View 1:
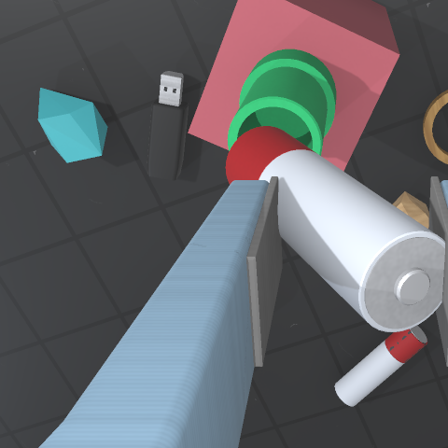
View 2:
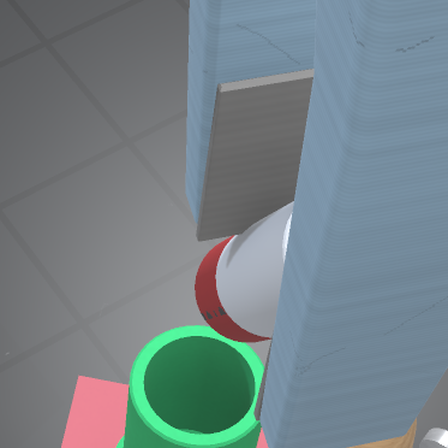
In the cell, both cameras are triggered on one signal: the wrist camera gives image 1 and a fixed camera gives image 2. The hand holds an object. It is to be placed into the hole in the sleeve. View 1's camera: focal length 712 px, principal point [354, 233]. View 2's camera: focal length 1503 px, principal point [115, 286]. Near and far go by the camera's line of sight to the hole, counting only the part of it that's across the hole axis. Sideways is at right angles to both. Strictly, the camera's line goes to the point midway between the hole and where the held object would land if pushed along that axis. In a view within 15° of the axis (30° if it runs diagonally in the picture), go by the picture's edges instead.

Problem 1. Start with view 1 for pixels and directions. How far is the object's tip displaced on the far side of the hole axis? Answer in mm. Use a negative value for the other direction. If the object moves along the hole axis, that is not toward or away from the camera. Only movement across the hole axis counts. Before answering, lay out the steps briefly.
View 1: tip at [262, 163], hole at [274, 143]
View 2: tip at [247, 289], hole at [199, 384]
Let g be the gap along the axis, d the offset away from view 1's camera, and s the offset to the right in view 1
s ≈ -1.0 mm
In view 1 it looks 4.1 mm out along the axis: 0.32 g + 0.95 d + 0.01 s = 4.1
In view 2 it looks 13.5 mm out along the axis: 0.49 g - 0.04 d - 0.87 s = 13.5
Solving: g = 25.4 mm, d = -4.2 mm
So: -4.2
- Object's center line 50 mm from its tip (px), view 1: [409, 284]
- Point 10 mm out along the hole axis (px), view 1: [269, 158]
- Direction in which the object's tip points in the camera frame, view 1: [-0.48, -0.38, 0.79]
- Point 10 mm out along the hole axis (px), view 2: [205, 349]
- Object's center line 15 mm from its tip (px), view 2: [272, 279]
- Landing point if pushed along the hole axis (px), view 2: [228, 381]
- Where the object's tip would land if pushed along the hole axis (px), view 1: [276, 125]

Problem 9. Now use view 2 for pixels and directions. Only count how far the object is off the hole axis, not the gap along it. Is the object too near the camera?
No

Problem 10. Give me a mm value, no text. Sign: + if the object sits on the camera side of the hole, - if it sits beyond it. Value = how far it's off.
-1.3
